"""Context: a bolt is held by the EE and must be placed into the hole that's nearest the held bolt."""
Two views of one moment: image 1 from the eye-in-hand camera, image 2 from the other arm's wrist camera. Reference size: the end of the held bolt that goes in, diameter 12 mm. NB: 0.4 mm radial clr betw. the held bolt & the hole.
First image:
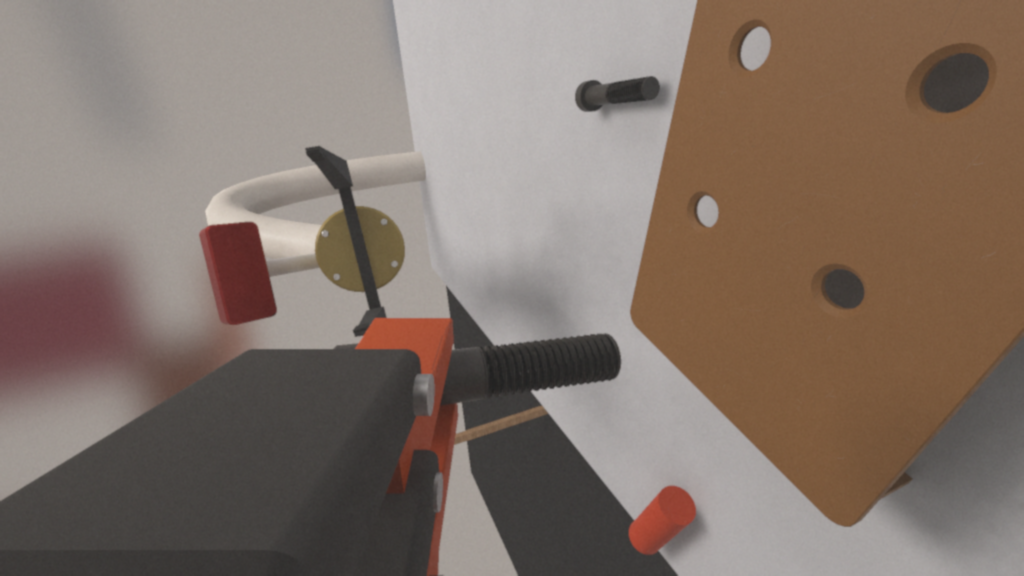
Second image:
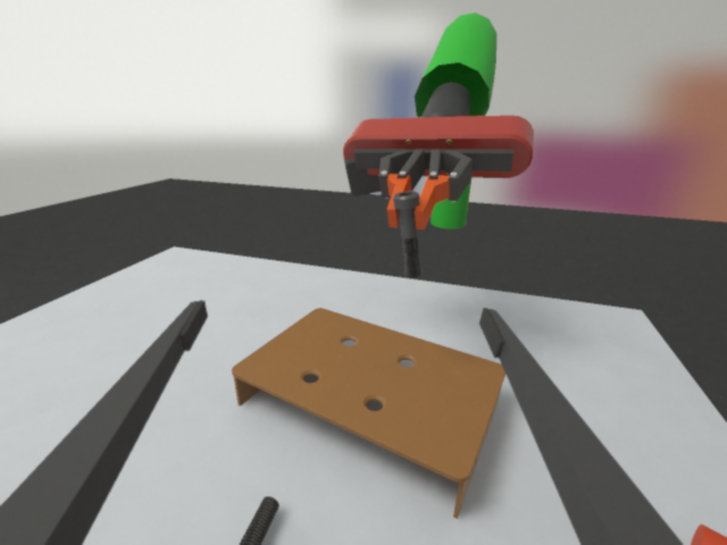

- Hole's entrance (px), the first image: (837, 290)
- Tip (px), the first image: (609, 356)
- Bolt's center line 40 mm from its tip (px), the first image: (450, 376)
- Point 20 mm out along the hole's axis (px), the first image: (791, 305)
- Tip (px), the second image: (412, 276)
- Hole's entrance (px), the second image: (406, 360)
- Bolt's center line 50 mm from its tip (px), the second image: (407, 213)
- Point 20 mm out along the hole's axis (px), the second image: (408, 341)
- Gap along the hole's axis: 81.1 mm
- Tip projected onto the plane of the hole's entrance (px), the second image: (406, 362)
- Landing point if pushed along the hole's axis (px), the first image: (831, 288)
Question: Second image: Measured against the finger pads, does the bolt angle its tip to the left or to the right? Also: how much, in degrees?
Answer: Right, 5 degrees
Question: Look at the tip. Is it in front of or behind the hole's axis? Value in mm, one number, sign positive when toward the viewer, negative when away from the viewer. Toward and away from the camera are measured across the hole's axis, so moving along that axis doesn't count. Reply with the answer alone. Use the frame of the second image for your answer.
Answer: 1.8
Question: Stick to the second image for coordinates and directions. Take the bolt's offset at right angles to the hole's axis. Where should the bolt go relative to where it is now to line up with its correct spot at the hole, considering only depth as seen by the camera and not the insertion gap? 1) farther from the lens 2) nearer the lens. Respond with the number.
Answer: 1
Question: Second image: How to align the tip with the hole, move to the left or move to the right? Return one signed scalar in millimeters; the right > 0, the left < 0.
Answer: 0.4
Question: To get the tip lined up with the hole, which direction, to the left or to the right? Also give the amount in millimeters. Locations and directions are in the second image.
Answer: Right, 0.4 mm
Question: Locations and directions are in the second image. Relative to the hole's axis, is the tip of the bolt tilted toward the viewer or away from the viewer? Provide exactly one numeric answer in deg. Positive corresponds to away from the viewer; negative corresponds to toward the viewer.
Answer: 3
